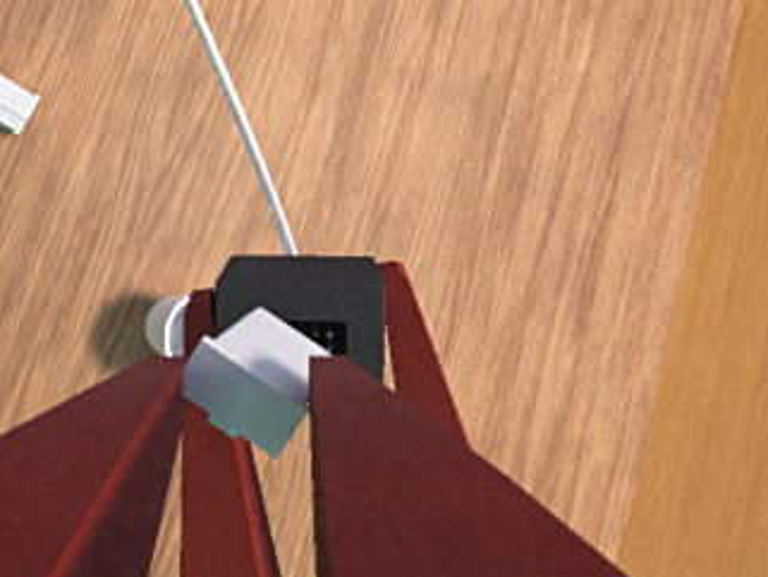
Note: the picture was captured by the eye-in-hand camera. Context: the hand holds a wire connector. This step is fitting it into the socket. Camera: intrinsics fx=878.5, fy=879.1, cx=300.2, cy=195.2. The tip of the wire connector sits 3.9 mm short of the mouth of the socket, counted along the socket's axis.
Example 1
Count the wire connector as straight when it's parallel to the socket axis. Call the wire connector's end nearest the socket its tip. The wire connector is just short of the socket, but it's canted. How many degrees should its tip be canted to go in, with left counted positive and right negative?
+12°
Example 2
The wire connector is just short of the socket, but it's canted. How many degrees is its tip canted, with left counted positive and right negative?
-12°
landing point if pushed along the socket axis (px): (286, 344)
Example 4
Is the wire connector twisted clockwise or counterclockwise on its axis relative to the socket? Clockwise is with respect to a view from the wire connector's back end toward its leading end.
clockwise
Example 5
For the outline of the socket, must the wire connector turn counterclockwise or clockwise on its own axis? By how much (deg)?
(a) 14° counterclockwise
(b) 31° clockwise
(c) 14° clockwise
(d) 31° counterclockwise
d
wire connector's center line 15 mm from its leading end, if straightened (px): (283, 377)
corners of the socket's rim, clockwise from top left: (252, 320), (347, 321), (346, 366), (253, 366)
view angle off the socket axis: 15°
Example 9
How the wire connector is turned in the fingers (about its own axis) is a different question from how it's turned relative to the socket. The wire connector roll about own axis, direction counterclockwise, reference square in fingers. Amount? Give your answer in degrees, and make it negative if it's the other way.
-31
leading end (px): (286, 350)
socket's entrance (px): (300, 343)
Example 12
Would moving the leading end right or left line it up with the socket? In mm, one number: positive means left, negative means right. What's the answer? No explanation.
-2.2
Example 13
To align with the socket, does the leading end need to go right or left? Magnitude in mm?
2.2 mm right
